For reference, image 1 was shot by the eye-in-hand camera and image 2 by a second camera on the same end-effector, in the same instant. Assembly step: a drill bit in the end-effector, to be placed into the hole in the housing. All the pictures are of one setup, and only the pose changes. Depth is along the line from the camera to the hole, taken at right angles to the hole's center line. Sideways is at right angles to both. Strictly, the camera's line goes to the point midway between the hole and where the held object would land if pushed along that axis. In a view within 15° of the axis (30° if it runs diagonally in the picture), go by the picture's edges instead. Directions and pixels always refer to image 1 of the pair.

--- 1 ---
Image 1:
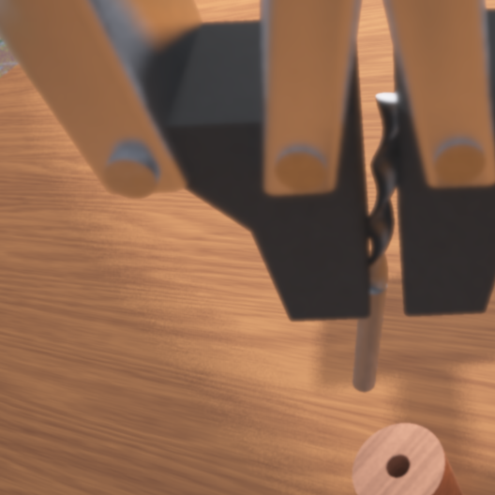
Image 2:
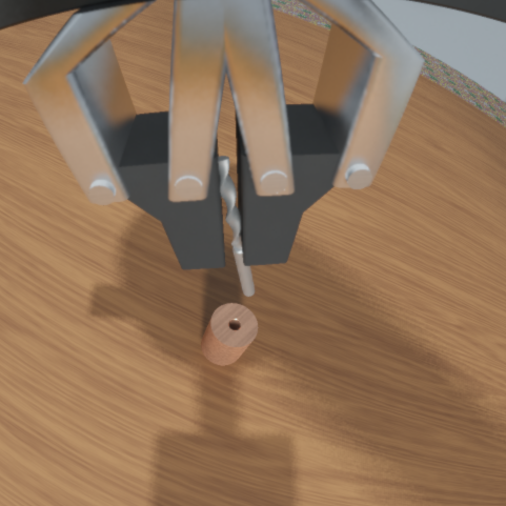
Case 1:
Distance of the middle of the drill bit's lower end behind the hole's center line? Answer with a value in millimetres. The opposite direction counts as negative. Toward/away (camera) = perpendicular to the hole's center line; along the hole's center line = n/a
-1
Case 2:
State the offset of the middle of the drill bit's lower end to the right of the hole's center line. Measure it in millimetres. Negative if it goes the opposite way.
2
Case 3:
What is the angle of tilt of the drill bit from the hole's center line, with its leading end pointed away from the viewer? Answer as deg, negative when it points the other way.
10.3
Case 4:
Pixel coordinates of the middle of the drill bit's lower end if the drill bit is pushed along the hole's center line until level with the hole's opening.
[406, 464]
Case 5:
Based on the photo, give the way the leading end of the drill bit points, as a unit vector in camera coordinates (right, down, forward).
[-0.08, 0.74, 0.66]

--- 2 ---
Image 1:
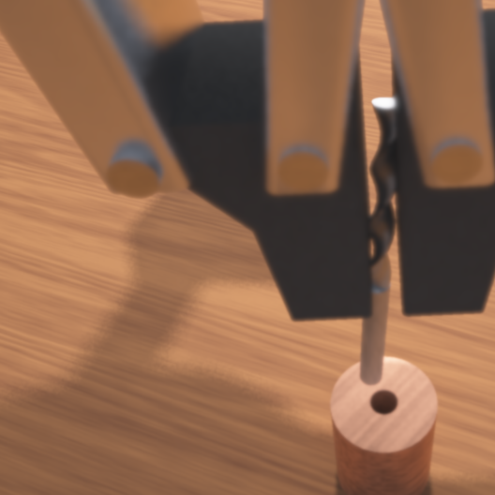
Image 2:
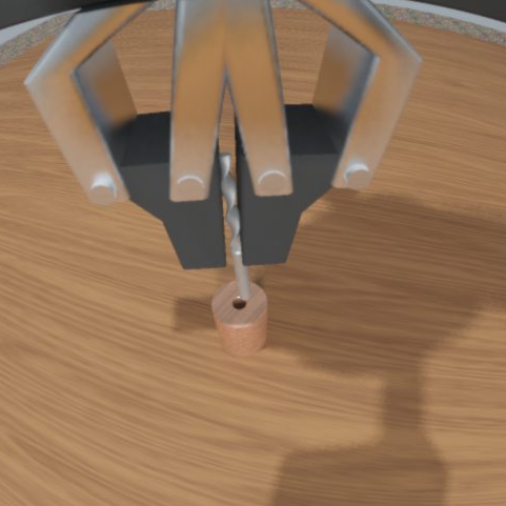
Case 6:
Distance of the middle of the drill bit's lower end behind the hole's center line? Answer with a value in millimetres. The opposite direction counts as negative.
1
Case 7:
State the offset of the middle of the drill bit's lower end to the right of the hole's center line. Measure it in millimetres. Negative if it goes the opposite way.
-2
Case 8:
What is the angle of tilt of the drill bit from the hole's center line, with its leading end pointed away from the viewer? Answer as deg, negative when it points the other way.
-0.5
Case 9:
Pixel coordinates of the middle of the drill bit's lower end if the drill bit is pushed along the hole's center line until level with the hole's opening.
[371, 396]
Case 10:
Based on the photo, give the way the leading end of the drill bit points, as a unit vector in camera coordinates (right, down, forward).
[-0.05, 0.71, 0.70]
